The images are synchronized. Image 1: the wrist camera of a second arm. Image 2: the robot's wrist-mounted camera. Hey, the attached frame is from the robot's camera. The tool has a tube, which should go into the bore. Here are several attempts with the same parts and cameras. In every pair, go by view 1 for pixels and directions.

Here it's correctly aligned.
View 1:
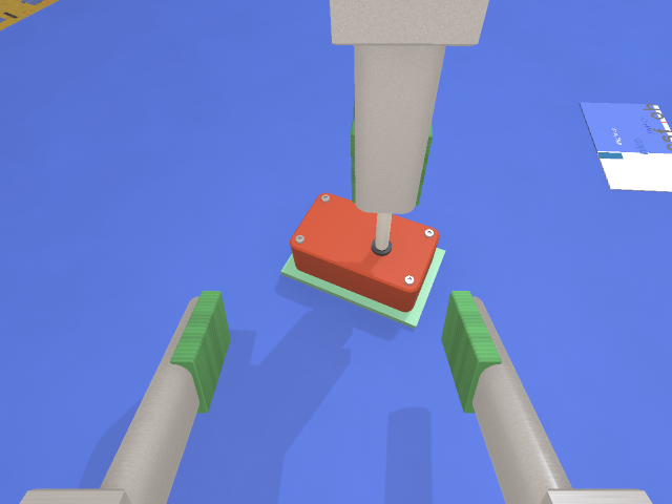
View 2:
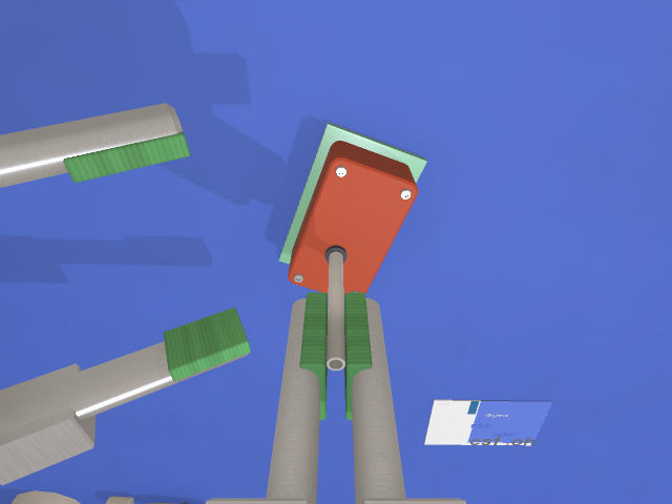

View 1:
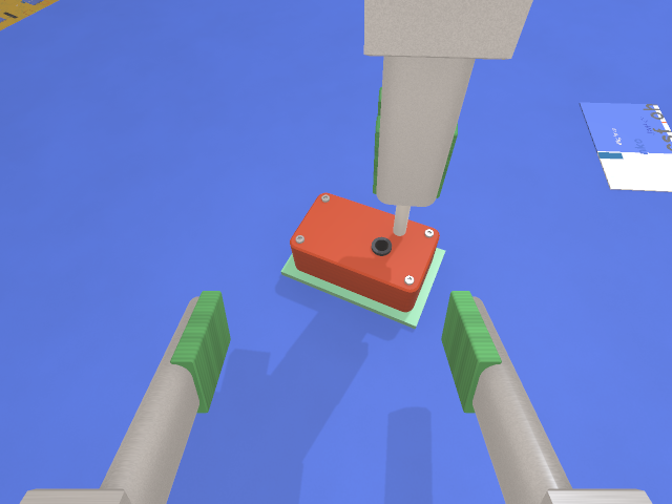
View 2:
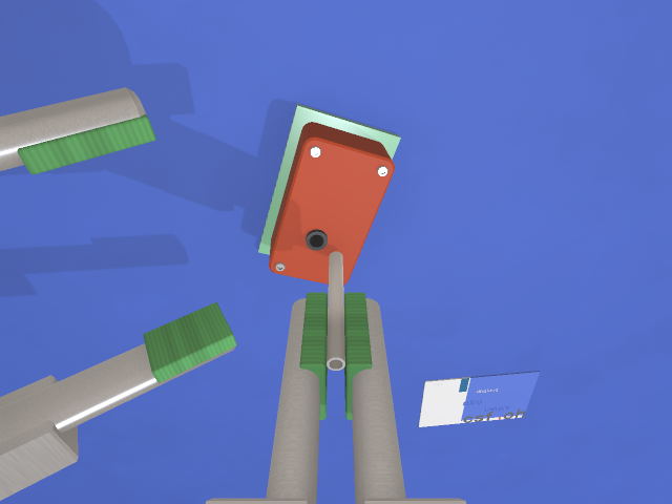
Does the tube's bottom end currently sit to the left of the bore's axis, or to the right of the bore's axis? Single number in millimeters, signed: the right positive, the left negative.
7.9
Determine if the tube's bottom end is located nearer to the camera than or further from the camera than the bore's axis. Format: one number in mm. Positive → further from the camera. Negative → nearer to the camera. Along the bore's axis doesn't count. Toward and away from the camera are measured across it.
9.2
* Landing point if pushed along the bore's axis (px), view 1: [399, 232]

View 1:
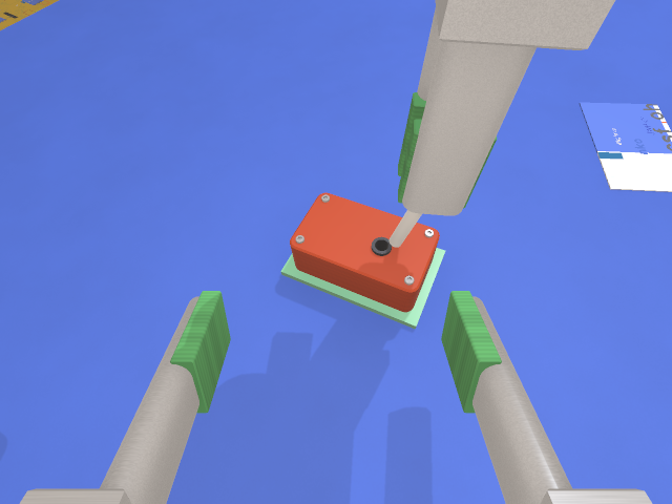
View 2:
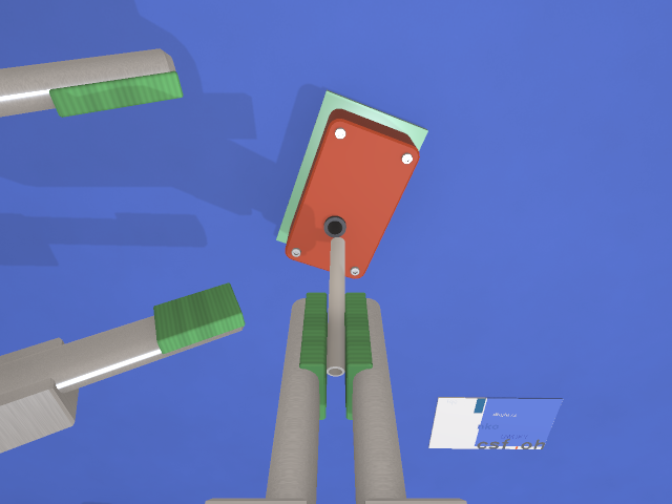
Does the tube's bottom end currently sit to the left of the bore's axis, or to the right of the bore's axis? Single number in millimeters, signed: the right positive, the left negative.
6.5
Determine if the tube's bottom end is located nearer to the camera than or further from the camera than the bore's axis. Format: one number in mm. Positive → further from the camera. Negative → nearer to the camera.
1.8
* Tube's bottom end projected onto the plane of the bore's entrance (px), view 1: [395, 243]
